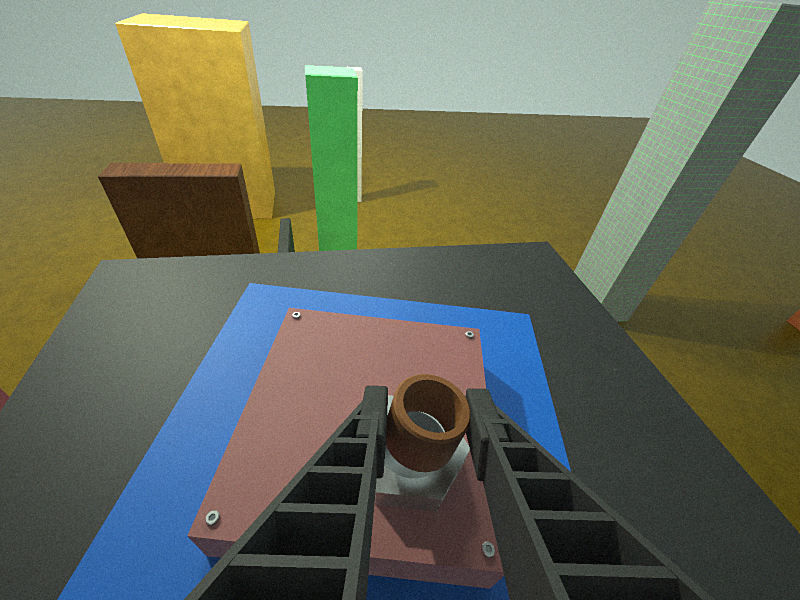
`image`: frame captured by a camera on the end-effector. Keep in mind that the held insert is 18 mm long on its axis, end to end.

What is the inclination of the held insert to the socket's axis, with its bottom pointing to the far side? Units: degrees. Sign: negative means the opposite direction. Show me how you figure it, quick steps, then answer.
Bottom at (419, 435)
10 mm back along its center line: (426, 419)
If it were straight, that would be at (423, 420)
The difference has a component of 2.0 px to the far side
At about 2.81 px/mm, that's 2.0 / 2.81 = 0.7 mm
Its top leans asin(0.7 / 10) = 4° that way, so its bottom points to the near side
Answer: -4
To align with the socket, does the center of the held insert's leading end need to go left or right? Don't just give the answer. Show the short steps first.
Bottom at (419, 435), socket at (411, 442)
Gap along the axis ≈ 8.6 mm
Pushed straight in, it lands at (416, 447)
Its miss has a component of 6.0 px right
Scale that way ≈ 2.85 px/mm
Offset = 6.0 / 2.85 = 2.1 mm
Answer: Left
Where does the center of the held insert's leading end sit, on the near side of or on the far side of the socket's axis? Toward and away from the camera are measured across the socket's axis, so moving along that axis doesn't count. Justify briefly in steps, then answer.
Bottom at (419, 435), socket at (411, 442)
Gap along the axis ≈ 8.6 mm
Pushed straight in, it lands at (416, 447)
Its miss has a component of 4.5 px to the near side
Scale that way ≈ 2.68 px/mm
Offset = 4.5 / 2.68 = 1.7 mm
Answer: Near side
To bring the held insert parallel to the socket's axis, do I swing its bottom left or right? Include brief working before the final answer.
Bottom at (419, 435)
10 mm back along its center line: (426, 419)
If it were straight, that would be at (423, 420)
The difference has a component of 3.4 px right
At about 3.17 px/mm, that's 3.4 / 3.17 = 1.1 mm
Its top leans asin(1.1 / 10) = 6° that way, so its bottom points left
Answer: Right
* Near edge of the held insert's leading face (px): (412, 470)
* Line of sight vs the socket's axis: 28 deg
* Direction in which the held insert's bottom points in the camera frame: [-0.20, 0.76, 0.62]
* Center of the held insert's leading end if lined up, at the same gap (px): (414, 429)
